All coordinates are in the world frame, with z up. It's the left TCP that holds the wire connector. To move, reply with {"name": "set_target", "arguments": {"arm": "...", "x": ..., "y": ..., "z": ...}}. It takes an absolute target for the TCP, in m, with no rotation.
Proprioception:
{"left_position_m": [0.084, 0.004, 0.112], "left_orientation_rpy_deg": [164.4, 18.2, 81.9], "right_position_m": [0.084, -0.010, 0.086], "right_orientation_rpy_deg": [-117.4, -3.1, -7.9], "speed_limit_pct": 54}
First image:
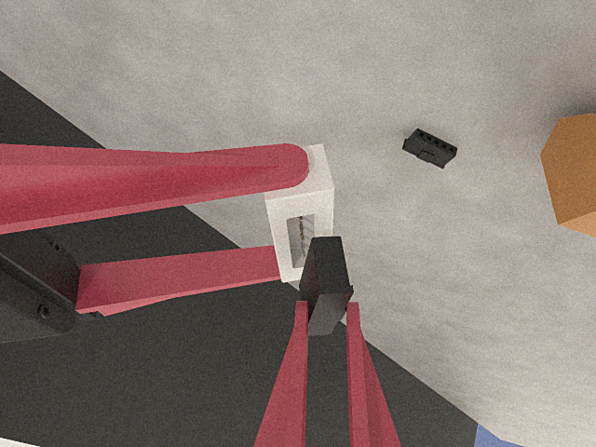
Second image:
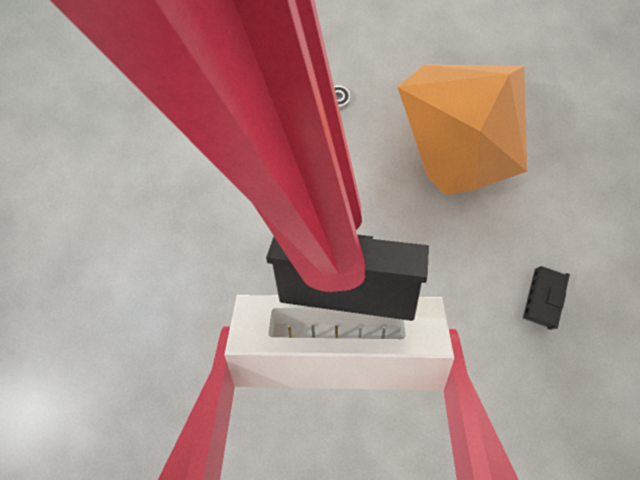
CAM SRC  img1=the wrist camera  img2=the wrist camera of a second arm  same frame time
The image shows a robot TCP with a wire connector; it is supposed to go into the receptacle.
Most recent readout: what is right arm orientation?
[-117.4, -3.1, -7.9]
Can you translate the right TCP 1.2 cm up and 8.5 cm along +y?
{"name": "set_target", "arguments": {"arm": "right", "x": 0.084, "y": 0.075, "z": 0.098}}
